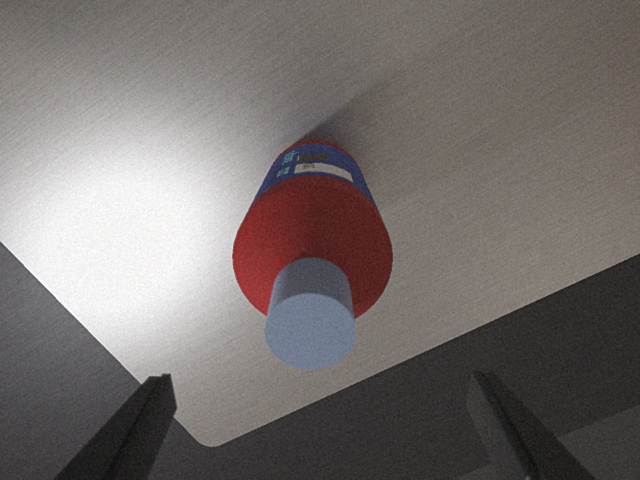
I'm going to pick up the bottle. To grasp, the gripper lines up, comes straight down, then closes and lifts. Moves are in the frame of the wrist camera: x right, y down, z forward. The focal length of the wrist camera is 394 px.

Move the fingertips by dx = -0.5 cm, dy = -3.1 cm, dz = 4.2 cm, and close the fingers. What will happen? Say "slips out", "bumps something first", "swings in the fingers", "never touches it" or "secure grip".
slips out

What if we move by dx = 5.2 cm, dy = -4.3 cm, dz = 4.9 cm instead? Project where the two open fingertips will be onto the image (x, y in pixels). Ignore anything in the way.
(365, 222) and (558, 220)

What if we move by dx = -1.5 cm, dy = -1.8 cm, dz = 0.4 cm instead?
(123, 314) and (403, 311)

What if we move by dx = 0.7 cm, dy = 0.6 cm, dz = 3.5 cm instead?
(235, 368) and (451, 366)

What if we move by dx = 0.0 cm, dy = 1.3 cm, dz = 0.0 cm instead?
(174, 442) and (468, 439)

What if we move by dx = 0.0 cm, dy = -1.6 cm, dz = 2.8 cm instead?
(207, 304) and (434, 302)
